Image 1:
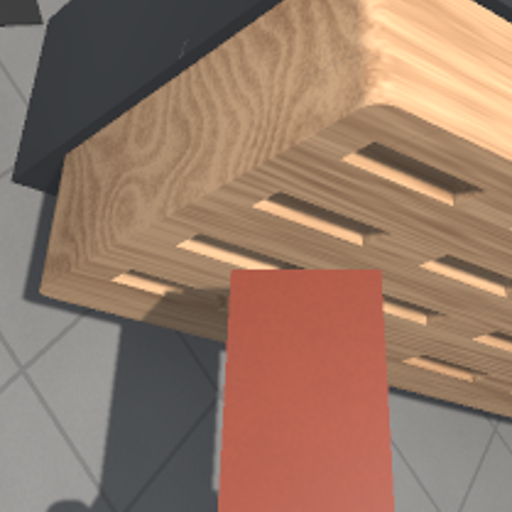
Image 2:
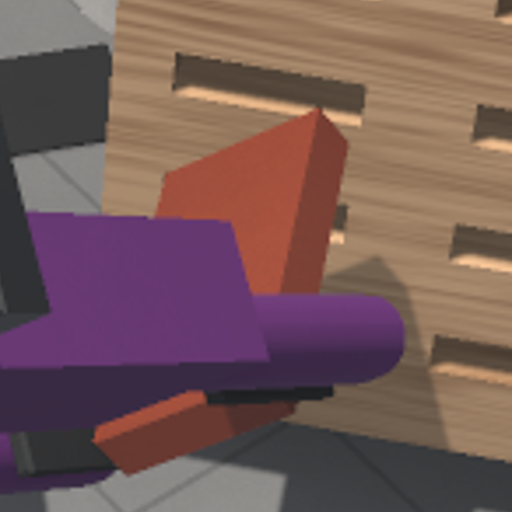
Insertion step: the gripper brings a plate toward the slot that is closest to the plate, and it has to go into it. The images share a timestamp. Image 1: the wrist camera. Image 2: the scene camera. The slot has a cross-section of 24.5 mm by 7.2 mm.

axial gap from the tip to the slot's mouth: 8 mm
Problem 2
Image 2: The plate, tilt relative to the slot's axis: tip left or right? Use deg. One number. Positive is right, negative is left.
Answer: 0
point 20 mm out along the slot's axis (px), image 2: (243, 196)
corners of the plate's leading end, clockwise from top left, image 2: (166, 172), (319, 106), (349, 141), (197, 206)
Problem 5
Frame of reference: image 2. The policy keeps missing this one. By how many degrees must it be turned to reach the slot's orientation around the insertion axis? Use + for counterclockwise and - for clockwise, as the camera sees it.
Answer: -41°
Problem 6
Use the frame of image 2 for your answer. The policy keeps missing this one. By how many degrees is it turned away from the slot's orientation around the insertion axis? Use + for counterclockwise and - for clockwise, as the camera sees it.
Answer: 41°
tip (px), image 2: (257, 157)
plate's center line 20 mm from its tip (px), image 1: (306, 412)
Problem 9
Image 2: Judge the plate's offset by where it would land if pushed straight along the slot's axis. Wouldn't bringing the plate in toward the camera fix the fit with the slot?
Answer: Yes
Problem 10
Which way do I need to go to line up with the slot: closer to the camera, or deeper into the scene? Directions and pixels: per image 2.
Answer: Closer to the camera.
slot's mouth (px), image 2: (268, 89)
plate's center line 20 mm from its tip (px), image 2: (230, 268)
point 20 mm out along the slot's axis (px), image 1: (325, 348)
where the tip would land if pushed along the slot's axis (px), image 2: (266, 115)
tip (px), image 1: (306, 276)
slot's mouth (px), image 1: (323, 220)
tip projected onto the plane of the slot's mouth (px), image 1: (306, 229)
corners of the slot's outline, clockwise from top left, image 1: (251, 206), (279, 191), (391, 233), (362, 246)
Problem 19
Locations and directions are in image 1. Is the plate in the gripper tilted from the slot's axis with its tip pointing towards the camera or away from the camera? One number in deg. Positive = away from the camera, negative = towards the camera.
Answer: 0
